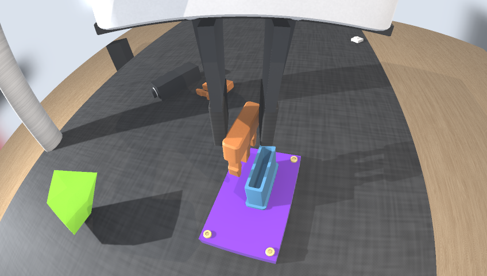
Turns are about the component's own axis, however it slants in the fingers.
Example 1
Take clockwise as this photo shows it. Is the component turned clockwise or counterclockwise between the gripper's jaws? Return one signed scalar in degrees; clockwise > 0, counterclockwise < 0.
22

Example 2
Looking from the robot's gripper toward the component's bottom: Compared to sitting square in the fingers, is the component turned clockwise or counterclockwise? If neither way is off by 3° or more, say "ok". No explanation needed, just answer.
clockwise
